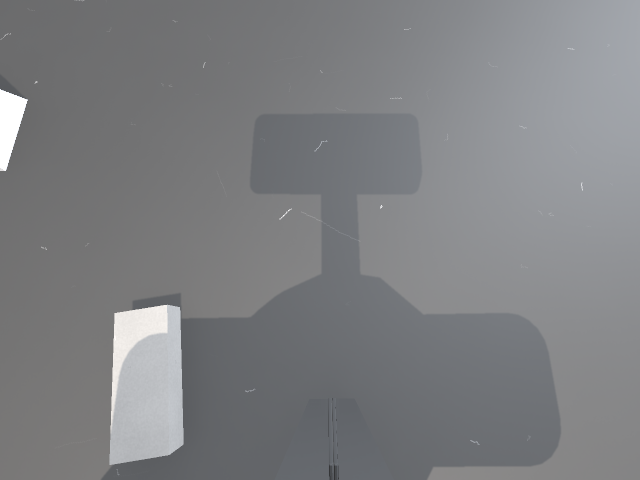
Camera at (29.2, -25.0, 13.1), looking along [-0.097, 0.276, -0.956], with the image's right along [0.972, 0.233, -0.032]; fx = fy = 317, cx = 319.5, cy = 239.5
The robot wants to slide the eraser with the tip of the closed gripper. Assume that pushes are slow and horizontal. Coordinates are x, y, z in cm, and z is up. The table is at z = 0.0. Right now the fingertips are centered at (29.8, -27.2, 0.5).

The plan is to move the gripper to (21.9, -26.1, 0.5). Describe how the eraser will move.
It slides, and turns counterclockwise by about 40° (seen from above).
